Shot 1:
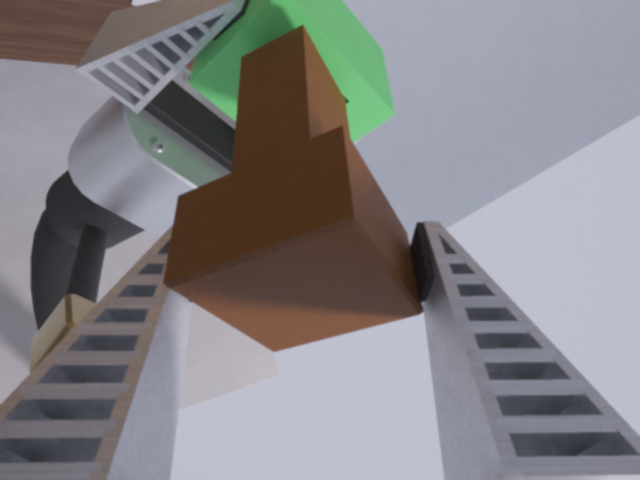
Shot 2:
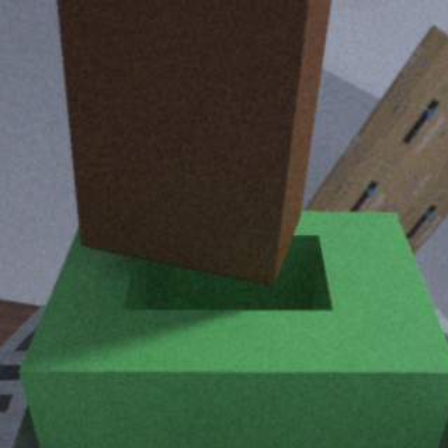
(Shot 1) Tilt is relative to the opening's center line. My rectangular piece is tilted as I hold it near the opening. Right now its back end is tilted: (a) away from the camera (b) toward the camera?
a

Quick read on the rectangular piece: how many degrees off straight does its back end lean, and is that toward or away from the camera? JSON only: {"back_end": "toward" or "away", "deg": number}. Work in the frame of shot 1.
{"back_end": "away", "deg": 3}

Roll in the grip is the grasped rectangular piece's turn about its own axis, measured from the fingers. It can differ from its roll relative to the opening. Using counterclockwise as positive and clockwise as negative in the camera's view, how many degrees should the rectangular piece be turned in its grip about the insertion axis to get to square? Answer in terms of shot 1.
-28°

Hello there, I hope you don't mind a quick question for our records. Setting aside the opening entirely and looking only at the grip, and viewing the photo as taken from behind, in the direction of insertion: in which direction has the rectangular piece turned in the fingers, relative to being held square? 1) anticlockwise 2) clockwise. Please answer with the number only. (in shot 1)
1

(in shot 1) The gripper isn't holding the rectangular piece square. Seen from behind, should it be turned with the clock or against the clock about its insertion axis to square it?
It should be turned with the clock.

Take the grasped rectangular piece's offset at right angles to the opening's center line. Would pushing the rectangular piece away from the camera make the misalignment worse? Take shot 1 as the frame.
No

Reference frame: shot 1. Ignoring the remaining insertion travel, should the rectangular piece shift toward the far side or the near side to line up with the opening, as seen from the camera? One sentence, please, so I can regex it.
It should shift toward the far side.

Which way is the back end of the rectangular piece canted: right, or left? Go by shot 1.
It's canted right.

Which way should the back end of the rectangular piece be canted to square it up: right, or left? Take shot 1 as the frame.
It should be canted left.

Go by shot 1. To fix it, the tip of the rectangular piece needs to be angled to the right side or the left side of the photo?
It needs to be angled to the right side.

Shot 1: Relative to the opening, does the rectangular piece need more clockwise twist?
No.

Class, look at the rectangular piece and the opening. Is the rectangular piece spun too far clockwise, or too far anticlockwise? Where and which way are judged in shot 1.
clockwise
